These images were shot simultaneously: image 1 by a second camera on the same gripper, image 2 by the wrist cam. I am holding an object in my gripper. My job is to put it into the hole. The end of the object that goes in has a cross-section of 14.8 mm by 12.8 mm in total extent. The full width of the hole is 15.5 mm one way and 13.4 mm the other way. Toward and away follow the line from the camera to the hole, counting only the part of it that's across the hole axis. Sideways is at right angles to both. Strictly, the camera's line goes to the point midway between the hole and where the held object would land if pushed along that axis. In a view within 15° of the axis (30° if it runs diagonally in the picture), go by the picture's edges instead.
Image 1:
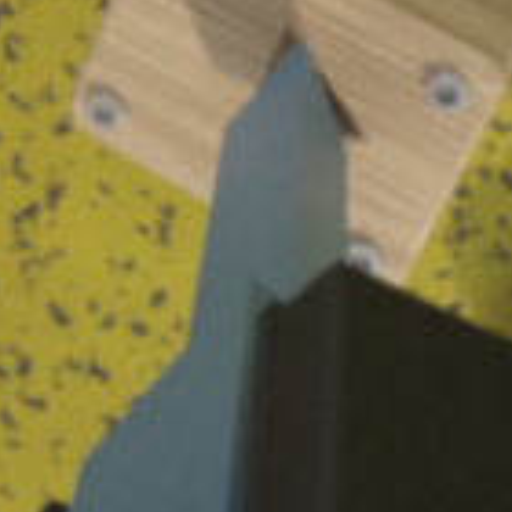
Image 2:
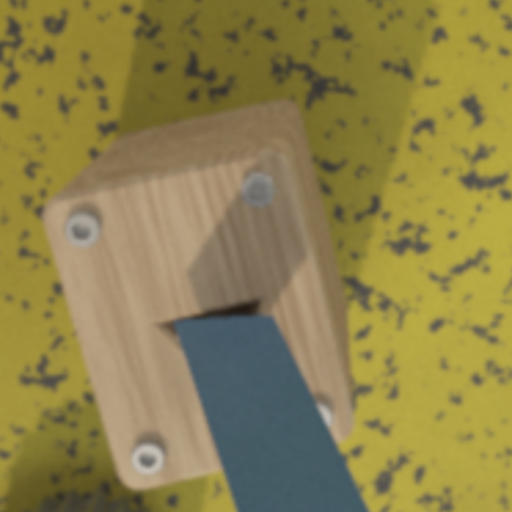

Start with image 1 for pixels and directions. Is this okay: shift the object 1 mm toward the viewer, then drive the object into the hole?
No. That move goes the wrong way. Tilt the object's rear end 12° to the left and 15° away from the viewer, pivoting on its tip. Roll it 17° anticlockwise, as seen from its rear end. Move the object 1 mm away from the viewer. Then guide it straight in.
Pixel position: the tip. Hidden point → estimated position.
[291, 104]
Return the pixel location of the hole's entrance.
[297, 101]
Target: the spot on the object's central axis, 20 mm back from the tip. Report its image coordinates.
[286, 174]
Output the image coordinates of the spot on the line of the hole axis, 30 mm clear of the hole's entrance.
[201, 229]
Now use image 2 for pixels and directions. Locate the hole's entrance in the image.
[217, 339]
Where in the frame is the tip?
[222, 343]
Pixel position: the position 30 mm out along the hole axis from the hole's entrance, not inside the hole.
[196, 414]
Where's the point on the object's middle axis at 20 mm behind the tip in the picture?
[250, 414]
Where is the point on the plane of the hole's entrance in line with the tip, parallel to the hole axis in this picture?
[223, 337]
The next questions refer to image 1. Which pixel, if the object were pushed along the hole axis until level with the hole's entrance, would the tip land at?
[299, 94]
